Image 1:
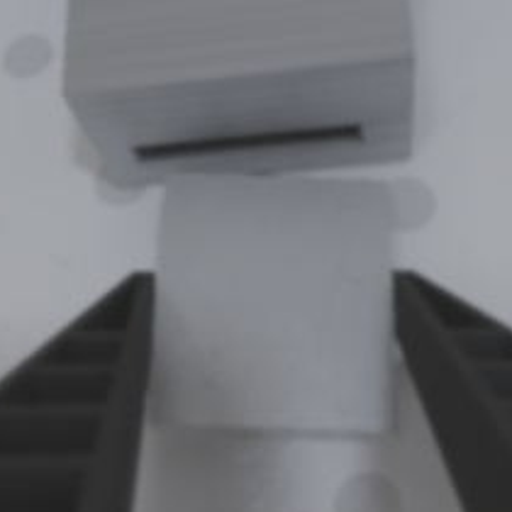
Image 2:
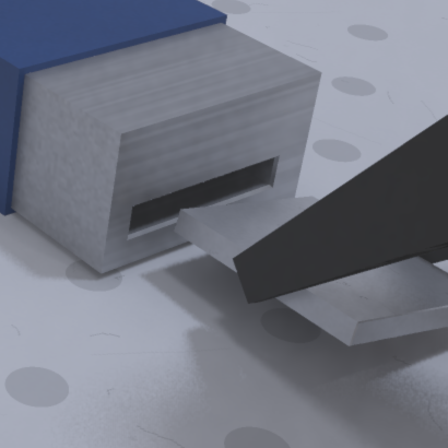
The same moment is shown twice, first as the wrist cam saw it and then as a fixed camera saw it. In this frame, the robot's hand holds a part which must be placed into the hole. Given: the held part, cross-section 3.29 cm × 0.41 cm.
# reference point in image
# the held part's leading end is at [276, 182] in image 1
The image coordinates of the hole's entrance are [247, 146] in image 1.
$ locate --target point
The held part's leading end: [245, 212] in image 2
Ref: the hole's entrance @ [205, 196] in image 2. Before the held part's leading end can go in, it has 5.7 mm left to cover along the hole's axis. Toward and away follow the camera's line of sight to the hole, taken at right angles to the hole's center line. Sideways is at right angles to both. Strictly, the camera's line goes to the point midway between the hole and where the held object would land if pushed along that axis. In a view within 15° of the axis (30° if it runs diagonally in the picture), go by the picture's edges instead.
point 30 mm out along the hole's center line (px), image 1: [251, 334]
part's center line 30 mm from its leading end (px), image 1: [272, 373]
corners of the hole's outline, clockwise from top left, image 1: [131, 148], [360, 125], [362, 145], [141, 166]
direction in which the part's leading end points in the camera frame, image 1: [0.03, -0.92, 0.39]
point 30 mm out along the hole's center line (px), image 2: [341, 281]
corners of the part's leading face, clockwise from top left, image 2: [179, 208], [311, 195], [305, 216], [173, 230]
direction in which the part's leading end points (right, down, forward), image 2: [-0.54, -0.40, 0.74]
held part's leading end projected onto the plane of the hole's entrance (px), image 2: [221, 197]
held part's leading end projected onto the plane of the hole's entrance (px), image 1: [274, 149]

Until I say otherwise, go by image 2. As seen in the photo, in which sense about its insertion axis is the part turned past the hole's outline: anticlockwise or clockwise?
clockwise

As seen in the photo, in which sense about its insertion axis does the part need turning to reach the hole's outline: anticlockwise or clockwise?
anticlockwise

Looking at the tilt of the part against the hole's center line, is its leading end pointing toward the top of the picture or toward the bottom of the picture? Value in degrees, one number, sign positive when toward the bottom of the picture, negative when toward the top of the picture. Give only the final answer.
0

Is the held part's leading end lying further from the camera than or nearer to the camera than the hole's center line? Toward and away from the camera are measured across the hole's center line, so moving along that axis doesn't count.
further

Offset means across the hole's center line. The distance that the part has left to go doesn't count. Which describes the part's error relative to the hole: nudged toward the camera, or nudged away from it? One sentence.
It's nudged away from the camera.

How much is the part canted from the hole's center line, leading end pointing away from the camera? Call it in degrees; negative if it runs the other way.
3

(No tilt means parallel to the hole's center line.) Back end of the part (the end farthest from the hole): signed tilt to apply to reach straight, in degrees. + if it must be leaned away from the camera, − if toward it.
3°

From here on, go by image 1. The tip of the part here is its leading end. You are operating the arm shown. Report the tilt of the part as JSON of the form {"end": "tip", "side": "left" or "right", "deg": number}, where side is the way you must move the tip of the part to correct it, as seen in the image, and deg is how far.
{"end": "tip", "side": "left", "deg": 3}

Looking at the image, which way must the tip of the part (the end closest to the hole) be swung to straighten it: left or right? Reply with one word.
left
